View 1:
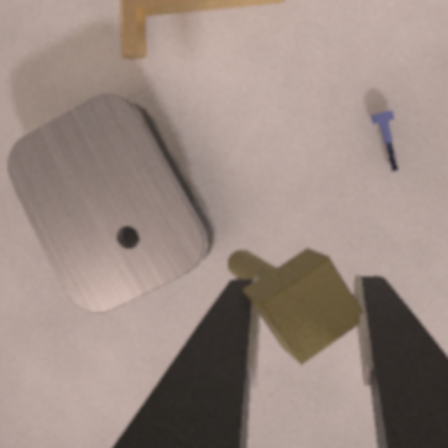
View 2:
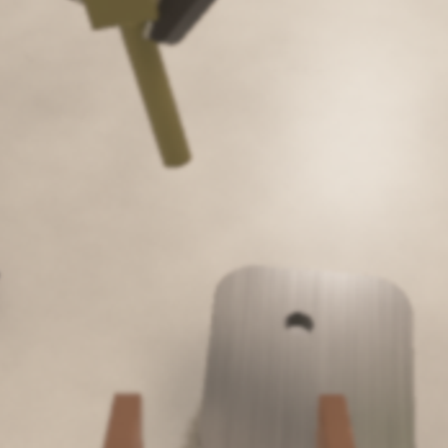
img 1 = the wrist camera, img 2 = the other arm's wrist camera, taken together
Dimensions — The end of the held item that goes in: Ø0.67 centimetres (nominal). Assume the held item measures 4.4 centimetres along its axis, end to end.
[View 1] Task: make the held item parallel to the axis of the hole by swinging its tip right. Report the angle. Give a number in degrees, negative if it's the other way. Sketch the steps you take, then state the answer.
Tip at (241, 263)
30 mm back along its center line: (286, 293)
If it were straight, that would be at (225, 290)
The difference has a component of 60.2 px right
At about 5.78 px/mm, that's 60.2 / 5.78 = 10.4 mm
Its back end leans asin(10.4 / 30) = 20° that way, so its tip points left
Answer: 20
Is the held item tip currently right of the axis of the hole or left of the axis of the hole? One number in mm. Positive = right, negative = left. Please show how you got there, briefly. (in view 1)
Tip at (241, 263), hole at (127, 237)
Gap along the axis ≈ 29.2 mm
Pushed straight in, it lands at (252, 247)
Its miss has a component of 124.8 px right
Scale that way ≈ 3.56 px/mm
Offset = 124.8 / 3.56 = 35.1 mm
Answer: 35.1
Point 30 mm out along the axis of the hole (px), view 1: (91, 250)
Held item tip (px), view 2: (177, 160)
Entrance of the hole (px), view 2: (298, 323)
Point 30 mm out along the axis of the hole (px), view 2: (312, 234)
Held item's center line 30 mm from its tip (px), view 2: (137, 30)
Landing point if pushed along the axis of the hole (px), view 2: (178, 250)
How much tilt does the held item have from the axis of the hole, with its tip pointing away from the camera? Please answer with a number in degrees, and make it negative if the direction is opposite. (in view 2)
-12
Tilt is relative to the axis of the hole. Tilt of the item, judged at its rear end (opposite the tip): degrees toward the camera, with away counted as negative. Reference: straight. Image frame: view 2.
-12°
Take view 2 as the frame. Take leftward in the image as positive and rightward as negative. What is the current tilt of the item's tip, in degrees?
-16°
